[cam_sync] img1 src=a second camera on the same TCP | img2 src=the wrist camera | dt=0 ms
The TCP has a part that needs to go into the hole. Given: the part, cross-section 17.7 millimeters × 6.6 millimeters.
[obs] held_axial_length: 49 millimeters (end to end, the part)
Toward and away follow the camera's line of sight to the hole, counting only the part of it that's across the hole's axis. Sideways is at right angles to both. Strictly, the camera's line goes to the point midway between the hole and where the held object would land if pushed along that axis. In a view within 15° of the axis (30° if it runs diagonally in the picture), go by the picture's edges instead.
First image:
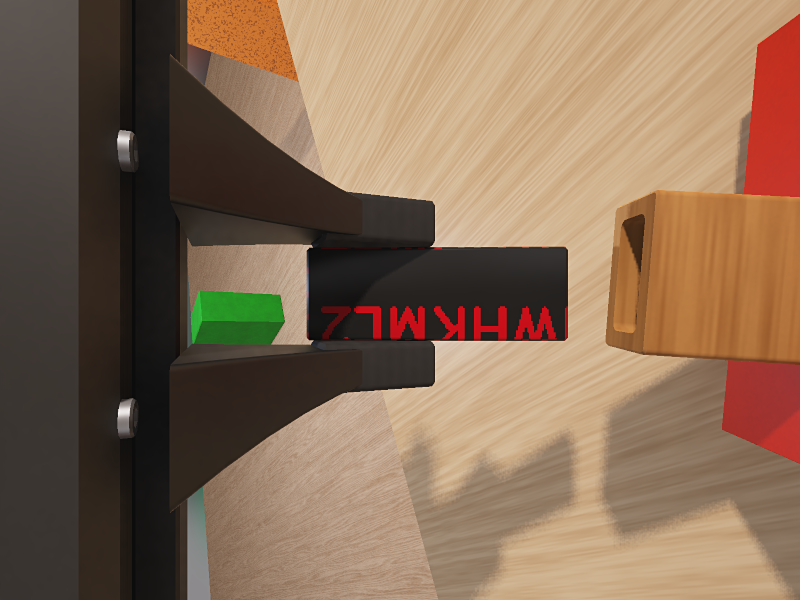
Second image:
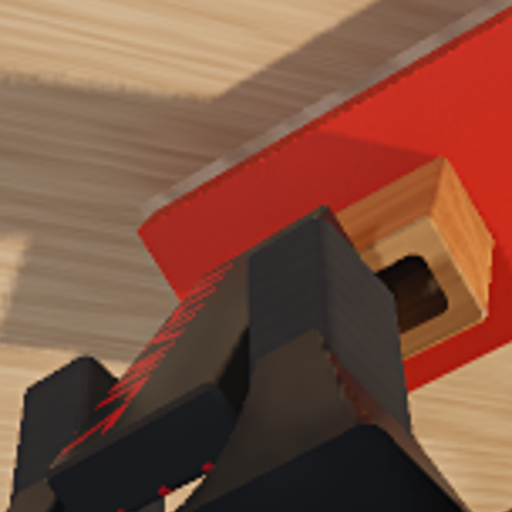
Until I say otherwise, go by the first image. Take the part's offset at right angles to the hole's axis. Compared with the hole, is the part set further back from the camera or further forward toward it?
Further back
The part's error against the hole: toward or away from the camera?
Away
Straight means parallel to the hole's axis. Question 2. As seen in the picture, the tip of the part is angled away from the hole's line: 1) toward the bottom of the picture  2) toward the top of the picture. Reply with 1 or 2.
2
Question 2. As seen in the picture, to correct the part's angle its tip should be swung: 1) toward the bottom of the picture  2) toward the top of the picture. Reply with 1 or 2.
1
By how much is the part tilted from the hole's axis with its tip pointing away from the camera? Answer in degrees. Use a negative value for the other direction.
0
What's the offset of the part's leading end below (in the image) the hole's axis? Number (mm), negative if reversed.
+4
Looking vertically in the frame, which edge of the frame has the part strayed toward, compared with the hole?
The bottom edge
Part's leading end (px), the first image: (562, 294)
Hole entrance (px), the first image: (628, 274)
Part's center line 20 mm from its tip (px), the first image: (458, 294)
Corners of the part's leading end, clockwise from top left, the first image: (558, 253), (567, 248), (567, 338), (558, 336)
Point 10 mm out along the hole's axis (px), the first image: (567, 271)
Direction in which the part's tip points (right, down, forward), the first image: [1.00, 0.00, -0.03]
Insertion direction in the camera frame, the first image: [1.00, 0.06, -0.03]
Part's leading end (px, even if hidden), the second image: (277, 265)
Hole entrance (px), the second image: (363, 316)
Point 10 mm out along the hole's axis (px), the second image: (353, 346)
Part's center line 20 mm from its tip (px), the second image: (233, 331)
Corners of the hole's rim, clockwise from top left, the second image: (275, 325), (418, 249), (453, 308), (310, 381)
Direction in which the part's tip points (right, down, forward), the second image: [0.21, -0.40, 0.89]
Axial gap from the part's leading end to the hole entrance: 7 mm
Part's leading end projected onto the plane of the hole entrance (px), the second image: (286, 248)
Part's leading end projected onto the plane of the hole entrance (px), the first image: (598, 296)
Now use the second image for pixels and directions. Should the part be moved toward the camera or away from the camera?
away from the camera
